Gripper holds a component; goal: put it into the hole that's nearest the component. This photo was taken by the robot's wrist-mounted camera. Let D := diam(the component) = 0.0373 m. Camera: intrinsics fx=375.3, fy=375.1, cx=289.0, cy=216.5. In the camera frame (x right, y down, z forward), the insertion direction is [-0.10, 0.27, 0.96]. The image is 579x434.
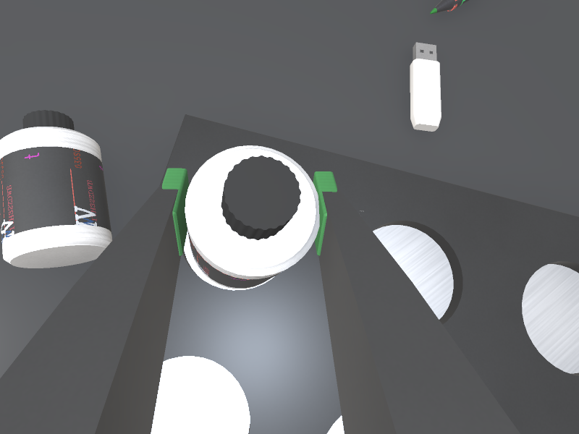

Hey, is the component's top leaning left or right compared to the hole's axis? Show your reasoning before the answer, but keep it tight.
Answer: Lower end at (239, 241)
50 mm back along its center line: (257, 204)
If it were straight, that would be at (234, 202)
The difference has a component of 22.5 px right
At about 3.8 px/mm, that's 22.5 / 3.8 = 5.9 mm
Its top leans asin(5.9 / 50) = 7° that way, so its lower end points left
Final answer: Right
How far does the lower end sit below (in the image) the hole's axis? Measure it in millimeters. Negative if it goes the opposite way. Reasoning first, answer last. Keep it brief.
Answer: Lower end at (239, 241), hole at (238, 232)
Gap along the axis ≈ 5.6 mm
Pushed straight in, it lands at (240, 243)
Its miss has a component of 11.7 px down in the image
Scale that way ≈ 2.4 px/mm
Offset = 11.7 / 2.4 = 4.9 mm
Final answer: +4.9
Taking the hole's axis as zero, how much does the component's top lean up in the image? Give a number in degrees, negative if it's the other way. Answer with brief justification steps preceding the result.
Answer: Lower end at (239, 241)
50 mm back along its center line: (257, 204)
If it were straight, that would be at (234, 202)
The difference has a component of 1.2 px down in the image
At about 3.6 px/mm, that's 1.2 / 3.6 = 0.3 mm
Its top leans asin(0.3 / 50) = 0° that way
Final answer: 0
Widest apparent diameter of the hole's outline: 115 px
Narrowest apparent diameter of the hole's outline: 111 px
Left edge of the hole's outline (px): (179, 230)
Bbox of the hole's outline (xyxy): [179, 179, 294, 289]
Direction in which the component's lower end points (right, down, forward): [-0.22, 0.25, 0.94]
